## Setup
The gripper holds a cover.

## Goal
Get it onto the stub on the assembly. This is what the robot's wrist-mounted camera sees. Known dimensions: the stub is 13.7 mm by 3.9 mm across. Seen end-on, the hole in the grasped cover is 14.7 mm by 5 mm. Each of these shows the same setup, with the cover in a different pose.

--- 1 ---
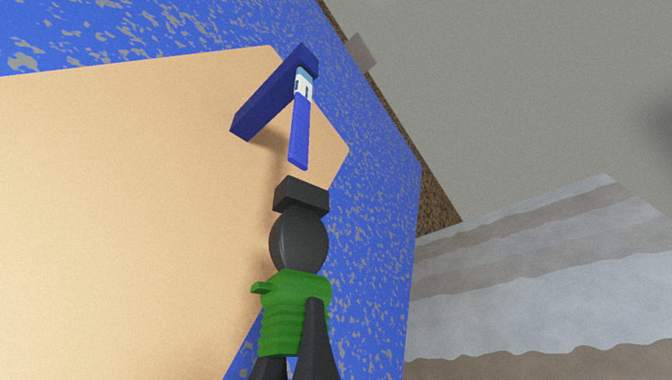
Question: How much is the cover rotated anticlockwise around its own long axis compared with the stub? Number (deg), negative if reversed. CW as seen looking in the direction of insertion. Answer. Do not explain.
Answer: 11

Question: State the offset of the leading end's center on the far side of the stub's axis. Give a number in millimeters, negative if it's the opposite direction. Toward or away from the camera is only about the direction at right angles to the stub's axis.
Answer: 3

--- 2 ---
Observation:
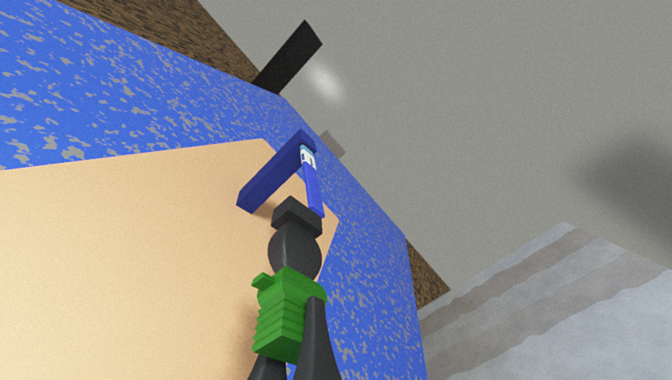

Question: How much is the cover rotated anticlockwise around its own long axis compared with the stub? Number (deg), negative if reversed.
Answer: 0

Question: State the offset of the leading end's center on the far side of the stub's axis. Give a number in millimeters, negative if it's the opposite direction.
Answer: -10

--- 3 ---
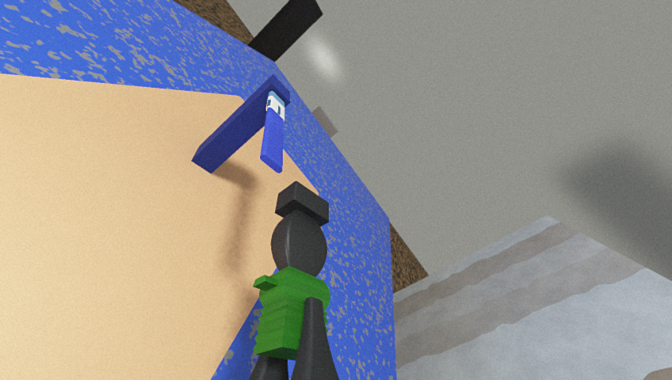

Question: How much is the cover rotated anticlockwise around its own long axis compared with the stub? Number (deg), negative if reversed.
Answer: 5

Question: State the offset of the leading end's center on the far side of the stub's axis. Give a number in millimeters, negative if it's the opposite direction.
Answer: 20

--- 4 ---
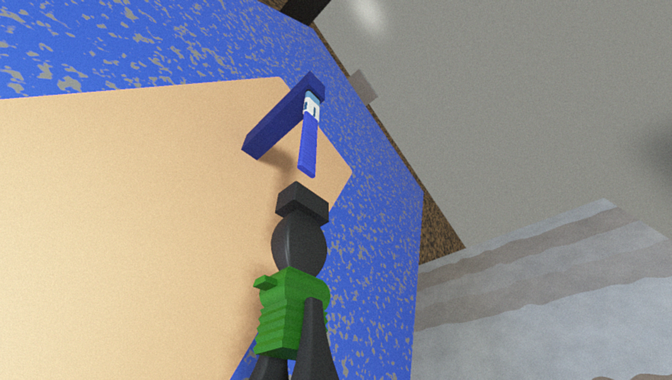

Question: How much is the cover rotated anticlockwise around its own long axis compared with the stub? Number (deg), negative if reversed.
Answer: 0

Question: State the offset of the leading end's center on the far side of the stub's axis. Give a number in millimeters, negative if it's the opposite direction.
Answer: 0

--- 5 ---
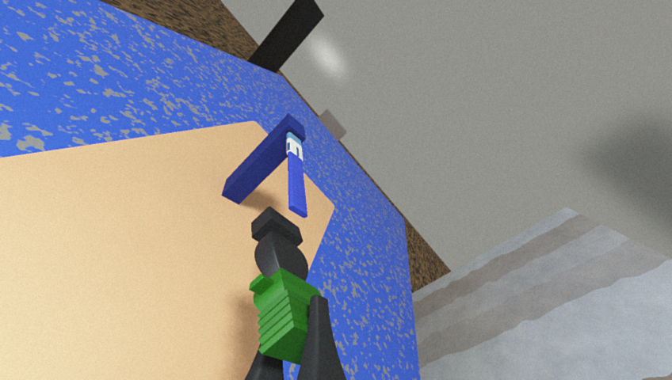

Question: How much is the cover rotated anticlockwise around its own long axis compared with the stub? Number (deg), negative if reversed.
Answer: -6

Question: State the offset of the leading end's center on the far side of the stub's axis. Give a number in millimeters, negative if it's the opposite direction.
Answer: 7
